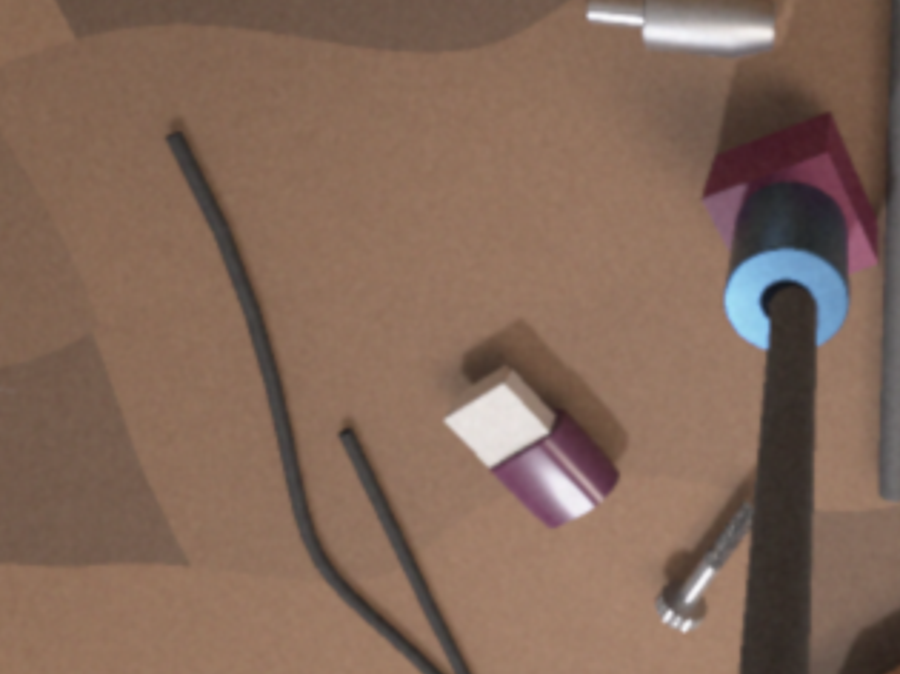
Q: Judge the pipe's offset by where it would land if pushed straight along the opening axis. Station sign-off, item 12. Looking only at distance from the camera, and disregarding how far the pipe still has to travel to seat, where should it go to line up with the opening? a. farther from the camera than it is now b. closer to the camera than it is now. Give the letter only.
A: a
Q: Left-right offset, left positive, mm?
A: -1.2 mm
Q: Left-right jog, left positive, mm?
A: 1.2 mm
